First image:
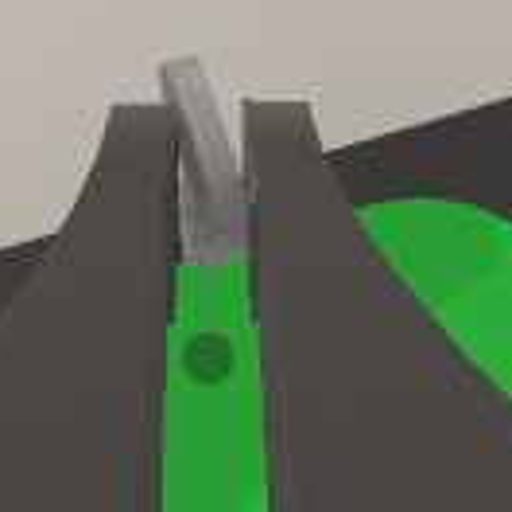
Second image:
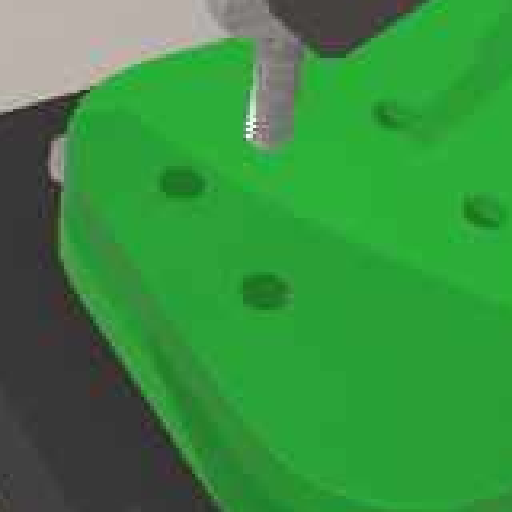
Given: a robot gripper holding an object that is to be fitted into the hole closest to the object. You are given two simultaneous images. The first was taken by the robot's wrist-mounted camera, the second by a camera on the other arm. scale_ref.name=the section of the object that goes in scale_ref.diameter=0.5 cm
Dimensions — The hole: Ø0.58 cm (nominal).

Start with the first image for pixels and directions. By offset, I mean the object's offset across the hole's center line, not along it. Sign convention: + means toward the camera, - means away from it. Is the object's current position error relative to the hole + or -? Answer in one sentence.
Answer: The error is -.

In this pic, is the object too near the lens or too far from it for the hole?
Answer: Too far

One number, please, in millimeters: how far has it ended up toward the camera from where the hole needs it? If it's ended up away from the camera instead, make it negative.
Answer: -2.8 mm
